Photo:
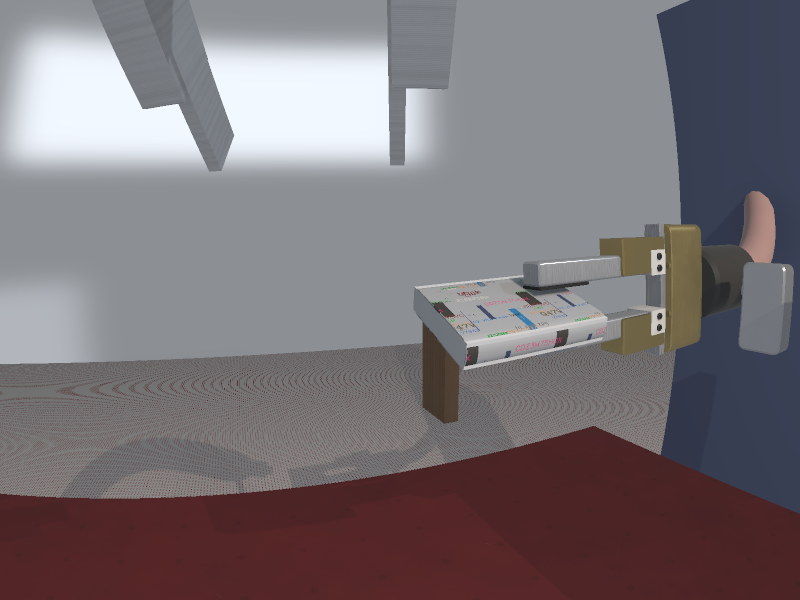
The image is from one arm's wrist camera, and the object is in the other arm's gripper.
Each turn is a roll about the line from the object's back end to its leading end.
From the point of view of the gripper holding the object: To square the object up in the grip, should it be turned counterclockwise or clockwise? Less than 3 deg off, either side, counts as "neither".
Clockwise
